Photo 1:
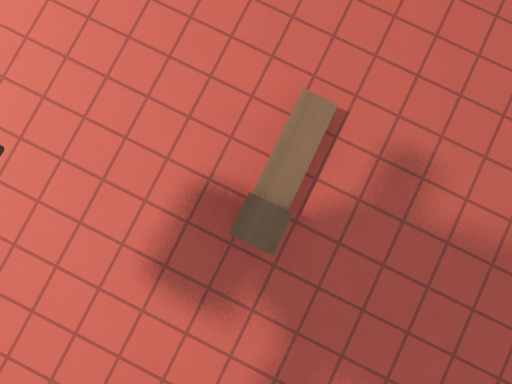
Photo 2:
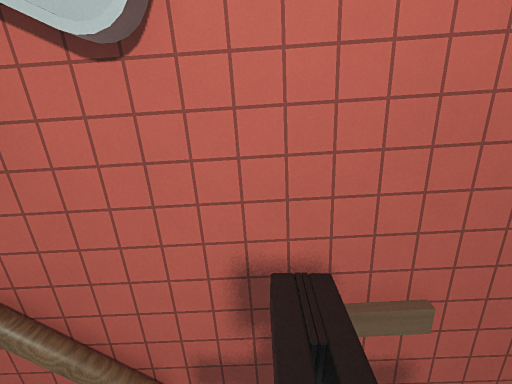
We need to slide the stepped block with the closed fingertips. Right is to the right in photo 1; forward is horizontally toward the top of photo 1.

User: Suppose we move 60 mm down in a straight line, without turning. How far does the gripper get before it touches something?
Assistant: All the way
